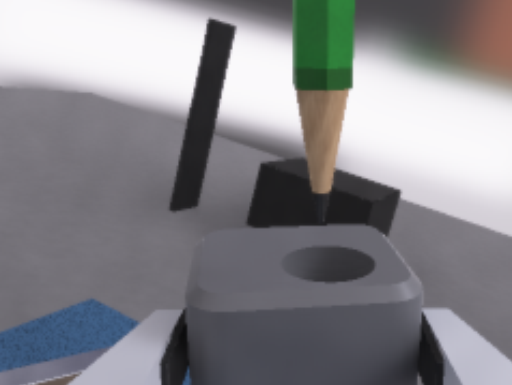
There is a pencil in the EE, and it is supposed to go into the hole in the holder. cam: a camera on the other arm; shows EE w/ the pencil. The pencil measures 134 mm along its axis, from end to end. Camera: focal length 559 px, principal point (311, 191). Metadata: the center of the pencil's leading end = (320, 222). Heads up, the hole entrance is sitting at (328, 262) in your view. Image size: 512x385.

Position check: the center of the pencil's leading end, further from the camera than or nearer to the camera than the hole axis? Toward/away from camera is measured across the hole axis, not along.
Nearer
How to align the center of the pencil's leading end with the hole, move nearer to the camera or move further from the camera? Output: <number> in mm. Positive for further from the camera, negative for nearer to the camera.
8.0
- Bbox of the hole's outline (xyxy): [280, 245, 375, 282]
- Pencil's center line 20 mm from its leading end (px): (322, 102)
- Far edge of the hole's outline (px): (328, 245)
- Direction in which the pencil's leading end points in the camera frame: [0.00, 0.96, 0.26]
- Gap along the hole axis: 10.4 mm
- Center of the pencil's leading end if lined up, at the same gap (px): (328, 209)
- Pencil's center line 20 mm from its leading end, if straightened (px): (322, 102)
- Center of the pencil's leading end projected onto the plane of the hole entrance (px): (320, 280)
